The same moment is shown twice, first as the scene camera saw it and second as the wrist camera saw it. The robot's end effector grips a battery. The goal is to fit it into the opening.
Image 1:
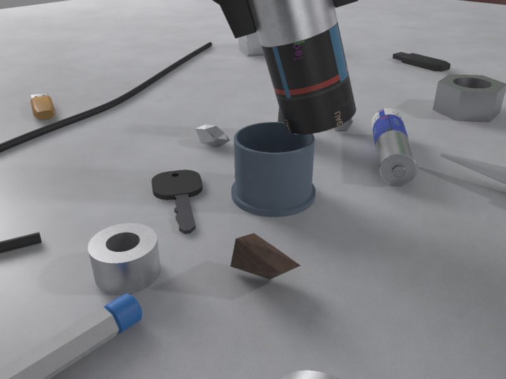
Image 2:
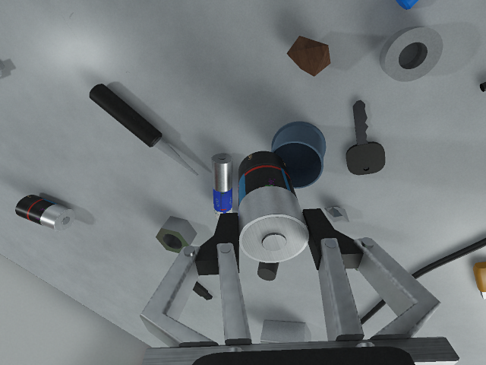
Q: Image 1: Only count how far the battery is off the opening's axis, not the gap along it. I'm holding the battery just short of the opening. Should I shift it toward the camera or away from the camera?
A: I should shift it toward the camera.
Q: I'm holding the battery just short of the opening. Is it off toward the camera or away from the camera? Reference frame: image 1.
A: It's off away from the camera.
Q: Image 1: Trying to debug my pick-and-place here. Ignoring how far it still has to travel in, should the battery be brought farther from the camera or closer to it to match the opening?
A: Closer
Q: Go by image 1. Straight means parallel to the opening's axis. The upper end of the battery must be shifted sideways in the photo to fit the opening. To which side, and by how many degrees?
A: Right, 17°
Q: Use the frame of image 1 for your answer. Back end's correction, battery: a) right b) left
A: a
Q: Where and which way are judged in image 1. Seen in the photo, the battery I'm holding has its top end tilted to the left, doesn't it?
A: Yes
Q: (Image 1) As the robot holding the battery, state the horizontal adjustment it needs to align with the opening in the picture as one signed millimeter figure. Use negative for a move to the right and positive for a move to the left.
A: +21 mm
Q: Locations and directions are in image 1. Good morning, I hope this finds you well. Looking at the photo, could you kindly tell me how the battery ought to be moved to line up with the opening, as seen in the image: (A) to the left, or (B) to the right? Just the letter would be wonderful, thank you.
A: A
